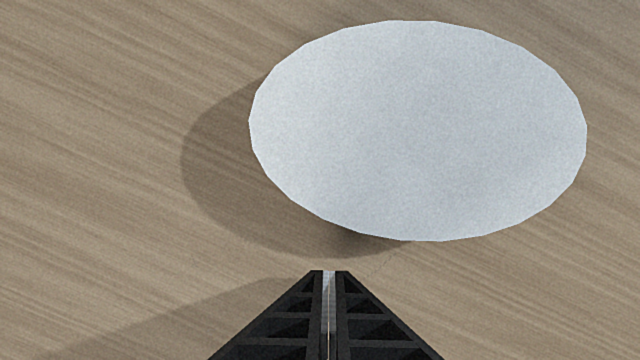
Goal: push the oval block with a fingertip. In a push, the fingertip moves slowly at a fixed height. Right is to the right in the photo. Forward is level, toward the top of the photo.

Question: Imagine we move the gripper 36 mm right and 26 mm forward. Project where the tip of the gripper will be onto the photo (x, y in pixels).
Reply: (450, 206)

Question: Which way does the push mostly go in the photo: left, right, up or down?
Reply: right

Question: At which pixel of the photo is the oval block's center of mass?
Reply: (408, 131)

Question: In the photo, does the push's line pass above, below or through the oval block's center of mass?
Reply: Below it

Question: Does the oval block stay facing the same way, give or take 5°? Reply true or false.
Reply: false
